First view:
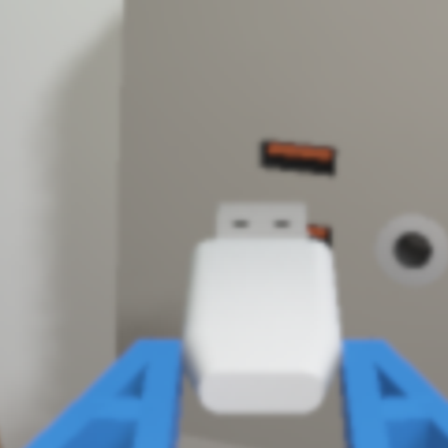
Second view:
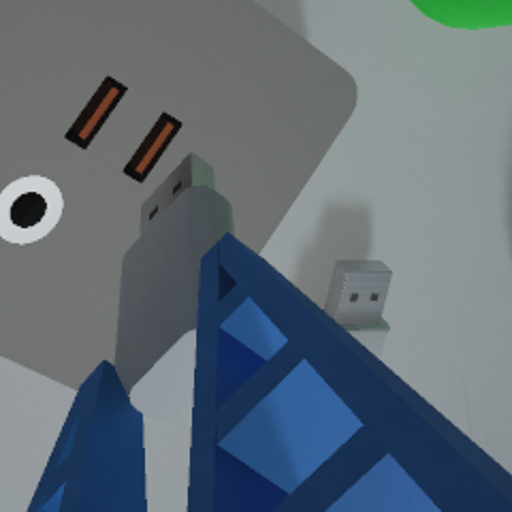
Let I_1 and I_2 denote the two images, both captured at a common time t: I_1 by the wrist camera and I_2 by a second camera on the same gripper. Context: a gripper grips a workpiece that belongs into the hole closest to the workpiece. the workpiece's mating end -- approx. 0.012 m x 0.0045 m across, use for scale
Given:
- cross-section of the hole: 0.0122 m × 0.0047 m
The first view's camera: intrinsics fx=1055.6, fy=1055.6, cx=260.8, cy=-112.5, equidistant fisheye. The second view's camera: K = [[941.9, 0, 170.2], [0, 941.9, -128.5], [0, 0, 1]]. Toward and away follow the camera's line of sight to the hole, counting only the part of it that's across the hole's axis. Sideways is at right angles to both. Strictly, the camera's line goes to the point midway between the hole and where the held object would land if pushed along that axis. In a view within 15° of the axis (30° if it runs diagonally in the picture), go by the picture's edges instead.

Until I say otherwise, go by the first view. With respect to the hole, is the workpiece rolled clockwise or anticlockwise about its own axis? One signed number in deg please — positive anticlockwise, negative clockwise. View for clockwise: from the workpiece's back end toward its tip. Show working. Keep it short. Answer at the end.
Across its tip, its midline runs from x=217, y=215 to x=304, y=215
Matched to the hole, that would run from x=217, y=215 to x=304, y=215
So it's rolled about 0°
Answer: 0
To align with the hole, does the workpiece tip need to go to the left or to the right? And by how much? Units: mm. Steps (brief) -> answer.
Tip at x=261, y=215, hole at x=297, y=158
Gap along the axis ≈ 18.2 mm
Pushed straight in, it lands at x=297, y=184
Its miss has a component of 0.4 px to the left
Scale that way ≈ 6.28 px/mm
Offset = 0.4 / 6.28 = 0.1 mm
Answer: right, 0.1 mm
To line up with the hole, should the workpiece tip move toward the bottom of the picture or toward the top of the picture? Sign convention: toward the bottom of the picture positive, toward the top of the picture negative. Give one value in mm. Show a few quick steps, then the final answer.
Tip at x=261, y=215, hole at x=297, y=158
Gap along the axis ≈ 18.2 mm
Pushed straight in, it lands at x=297, y=184
Its miss has a component of 26.1 px toward the bottom of the picture
Scale that way ≈ 6.24 px/mm
Offset = 26.1 / 6.24 = 4.2 mm
Answer: -4.2
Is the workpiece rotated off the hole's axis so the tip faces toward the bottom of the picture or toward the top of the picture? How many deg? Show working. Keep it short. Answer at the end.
Tip at x=261, y=215
30 mm back along its center line: x=261, y=352
If it were straight, that would be at x=179, y=286
The difference has a component of 64.0 px toward the bottom of the picture
At about 8.01 px/mm, that's 64.0 / 8.01 = 8.0 mm
Its back end leans asin(8.0 / 30) = 15° that way, so its tip points toward the top of the picture
Answer: up, 15°
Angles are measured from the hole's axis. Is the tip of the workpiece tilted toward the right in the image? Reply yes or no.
no
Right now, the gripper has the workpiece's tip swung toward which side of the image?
Left
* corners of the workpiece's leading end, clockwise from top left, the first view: x=217, y=201, x=305, y=201, x=304, y=229, x=218, y=229
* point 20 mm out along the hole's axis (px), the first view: x=257, y=190
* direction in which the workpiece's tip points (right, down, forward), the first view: [0.00, -0.24, 0.97]
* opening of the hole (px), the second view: x=152, y=147
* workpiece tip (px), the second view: x=177, y=186
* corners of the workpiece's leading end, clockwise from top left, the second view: x=191, y=150, x=214, y=167, x=163, y=222, x=140, y=205
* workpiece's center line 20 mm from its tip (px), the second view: x=178, y=274
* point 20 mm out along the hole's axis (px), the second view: x=202, y=203
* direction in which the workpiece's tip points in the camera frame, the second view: [0.00, -0.24, 0.97]
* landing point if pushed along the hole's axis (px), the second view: x=134, y=137
